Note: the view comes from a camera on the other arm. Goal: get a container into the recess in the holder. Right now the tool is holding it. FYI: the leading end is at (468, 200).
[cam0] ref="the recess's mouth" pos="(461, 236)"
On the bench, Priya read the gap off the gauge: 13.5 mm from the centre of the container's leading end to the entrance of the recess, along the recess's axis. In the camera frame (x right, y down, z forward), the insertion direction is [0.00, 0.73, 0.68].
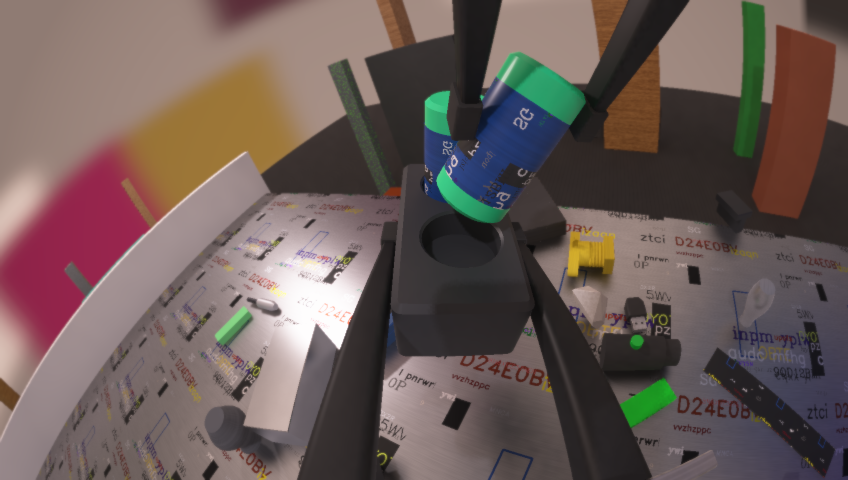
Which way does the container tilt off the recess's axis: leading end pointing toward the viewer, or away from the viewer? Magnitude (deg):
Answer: 8 degrees toward

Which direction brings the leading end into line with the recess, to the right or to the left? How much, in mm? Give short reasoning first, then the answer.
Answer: Leading end at (468, 200), recess at (461, 236)
Gap along the axis ≈ 13.5 mm
Pushed straight in, it lands at (465, 226)
Its miss has a component of 2.5 px to the right
Scale that way ≈ 2.5 px/mm
Offset = 2.5 / 2.5 = 1.0 mm
Answer: 1.0 mm left

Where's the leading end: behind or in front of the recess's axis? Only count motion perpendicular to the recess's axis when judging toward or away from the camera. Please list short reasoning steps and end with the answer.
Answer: Leading end at (468, 200), recess at (461, 236)
Gap along the axis ≈ 13.5 mm
Pushed straight in, it lands at (465, 226)
Its miss has a component of 9.6 px away from the viewer
Scale that way ≈ 1.65 px/mm
Offset = 9.6 / 1.65 = 5.8 mm
Answer: behind

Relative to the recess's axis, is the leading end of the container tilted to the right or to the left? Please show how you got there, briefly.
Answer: Leading end at (468, 200)
50 mm back along its center line: (542, 86)
If it were straight, that would be at (480, 67)
The difference has a component of 66.0 px to the right
At about 3.18 px/mm, that's 66.0 / 3.18 = 20.8 mm
Its back end leans asin(20.8 / 50) = 25° that way, so its leading end points to the left
Answer: left

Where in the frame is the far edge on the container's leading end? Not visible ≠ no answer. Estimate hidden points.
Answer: (468, 185)

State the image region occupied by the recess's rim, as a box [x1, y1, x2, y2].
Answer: [422, 211, 501, 265]

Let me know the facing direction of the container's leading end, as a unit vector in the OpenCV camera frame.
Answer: [-0.43, 0.69, 0.58]

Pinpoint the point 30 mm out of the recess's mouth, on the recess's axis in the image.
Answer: (468, 169)
